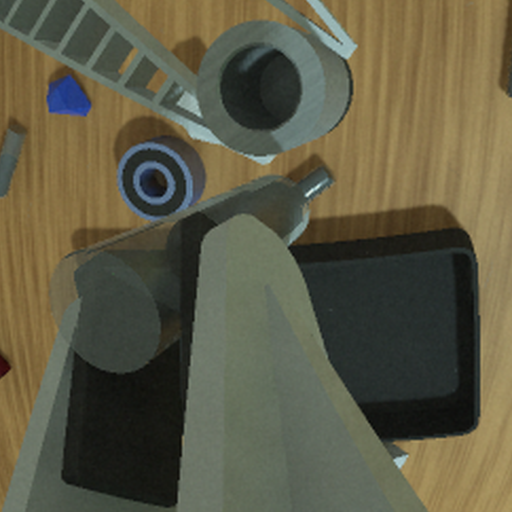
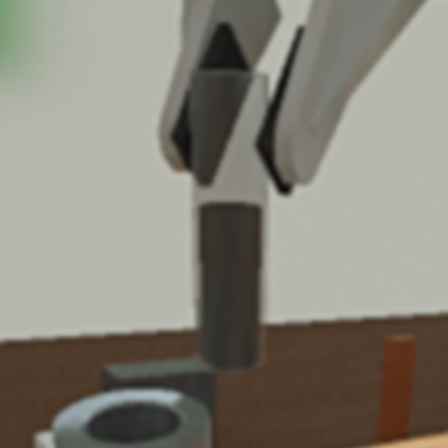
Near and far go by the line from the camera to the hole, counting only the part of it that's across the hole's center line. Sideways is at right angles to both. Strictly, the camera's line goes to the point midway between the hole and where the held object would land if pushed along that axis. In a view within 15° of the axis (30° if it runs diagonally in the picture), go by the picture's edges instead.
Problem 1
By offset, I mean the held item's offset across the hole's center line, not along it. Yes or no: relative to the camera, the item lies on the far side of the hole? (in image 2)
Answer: Yes
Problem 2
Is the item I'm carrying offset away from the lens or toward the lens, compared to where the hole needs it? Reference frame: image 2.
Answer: It's offset away from the lens.
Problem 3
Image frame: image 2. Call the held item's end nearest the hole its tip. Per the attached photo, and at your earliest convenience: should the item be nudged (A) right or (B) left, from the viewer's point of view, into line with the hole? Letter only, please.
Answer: B
